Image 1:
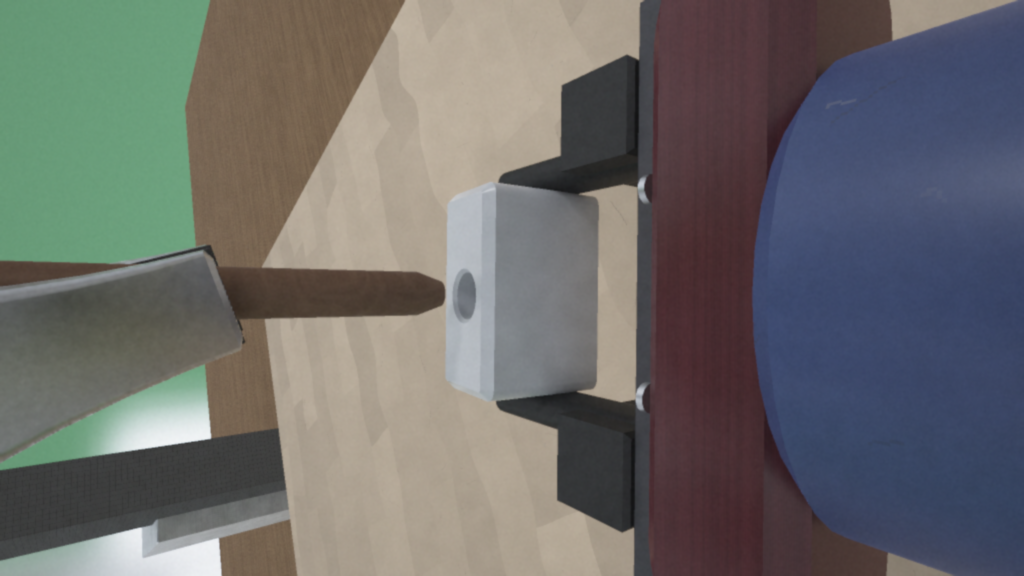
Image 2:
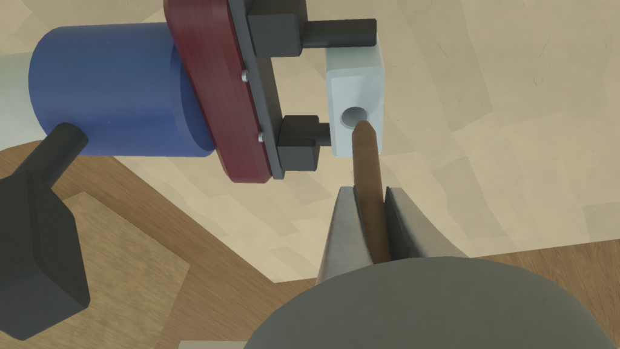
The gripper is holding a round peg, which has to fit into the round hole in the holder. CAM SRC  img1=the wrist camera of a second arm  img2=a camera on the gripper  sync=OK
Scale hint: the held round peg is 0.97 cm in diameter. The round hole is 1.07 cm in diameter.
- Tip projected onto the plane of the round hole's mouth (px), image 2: [362, 118]
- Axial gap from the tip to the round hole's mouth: 4 mm
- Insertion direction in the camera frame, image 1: [0.85, 0.01, 0.52]
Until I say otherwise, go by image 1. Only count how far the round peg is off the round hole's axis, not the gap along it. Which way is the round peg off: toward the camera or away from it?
Away from the camera, 3 mm.
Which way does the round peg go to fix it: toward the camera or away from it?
Toward the camera, 3 mm.
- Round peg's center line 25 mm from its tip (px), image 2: [366, 170]
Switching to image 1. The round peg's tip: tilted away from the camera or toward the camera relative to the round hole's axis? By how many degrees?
Away, 1°
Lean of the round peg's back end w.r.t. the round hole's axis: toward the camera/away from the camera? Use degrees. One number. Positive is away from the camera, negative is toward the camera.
-1
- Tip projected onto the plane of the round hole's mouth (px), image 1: [457, 293]
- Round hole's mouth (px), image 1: [463, 295]
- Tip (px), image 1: [440, 293]
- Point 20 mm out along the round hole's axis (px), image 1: [374, 295]
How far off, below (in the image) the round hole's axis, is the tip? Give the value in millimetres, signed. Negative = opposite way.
0
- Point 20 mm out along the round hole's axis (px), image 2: [357, 152]
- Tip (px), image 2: [363, 125]
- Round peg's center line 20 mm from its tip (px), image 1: [349, 293]
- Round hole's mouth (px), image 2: [354, 118]
